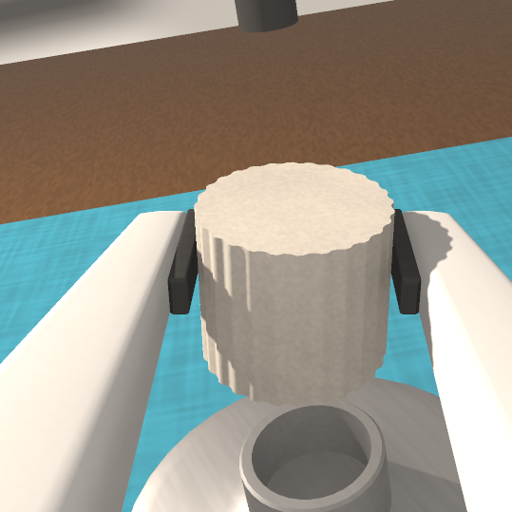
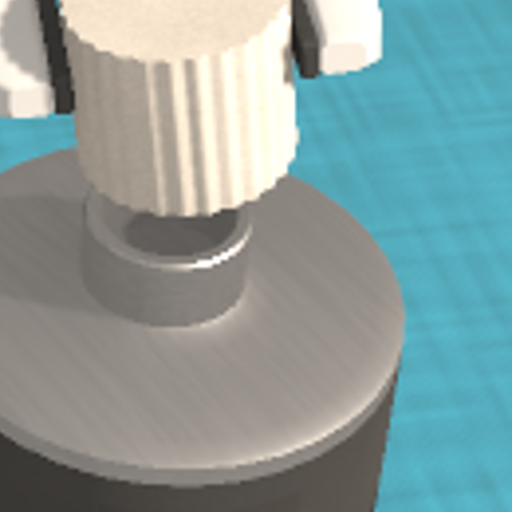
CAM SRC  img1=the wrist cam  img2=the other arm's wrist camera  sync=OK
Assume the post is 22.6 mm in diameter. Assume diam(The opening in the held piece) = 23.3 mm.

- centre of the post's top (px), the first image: (311, 448)
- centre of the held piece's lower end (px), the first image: (294, 341)
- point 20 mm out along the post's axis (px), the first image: (292, 343)
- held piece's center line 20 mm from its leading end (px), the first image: (294, 226)
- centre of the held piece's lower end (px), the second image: (186, 144)
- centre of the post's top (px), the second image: (168, 210)
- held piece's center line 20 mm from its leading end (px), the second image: (175, 17)
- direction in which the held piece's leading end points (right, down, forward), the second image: [0.13, 0.82, 0.55]
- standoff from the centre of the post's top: 16 mm
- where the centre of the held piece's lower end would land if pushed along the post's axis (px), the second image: (177, 239)
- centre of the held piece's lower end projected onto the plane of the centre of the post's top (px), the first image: (308, 421)
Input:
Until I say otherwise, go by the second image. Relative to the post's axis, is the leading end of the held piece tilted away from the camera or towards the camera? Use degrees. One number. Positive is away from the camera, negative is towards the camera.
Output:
1.4
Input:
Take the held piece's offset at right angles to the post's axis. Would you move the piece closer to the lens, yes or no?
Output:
No
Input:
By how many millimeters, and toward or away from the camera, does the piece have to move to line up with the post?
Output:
6 mm away from the camera.
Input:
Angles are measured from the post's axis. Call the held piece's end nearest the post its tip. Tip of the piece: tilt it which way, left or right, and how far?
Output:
8.1° to the left
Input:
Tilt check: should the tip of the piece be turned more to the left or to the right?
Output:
left
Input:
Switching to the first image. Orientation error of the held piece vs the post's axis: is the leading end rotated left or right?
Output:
left
